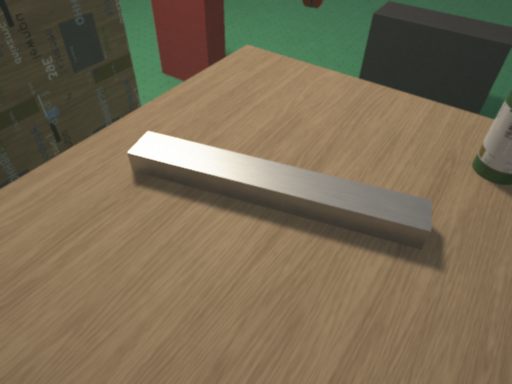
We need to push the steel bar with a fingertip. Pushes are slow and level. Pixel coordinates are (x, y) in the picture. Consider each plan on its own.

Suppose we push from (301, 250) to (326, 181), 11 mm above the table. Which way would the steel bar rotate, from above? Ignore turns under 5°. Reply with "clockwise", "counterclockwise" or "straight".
counterclockwise

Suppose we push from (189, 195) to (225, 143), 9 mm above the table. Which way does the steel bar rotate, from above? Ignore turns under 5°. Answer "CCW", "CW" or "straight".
CW

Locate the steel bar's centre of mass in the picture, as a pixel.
(270, 184)
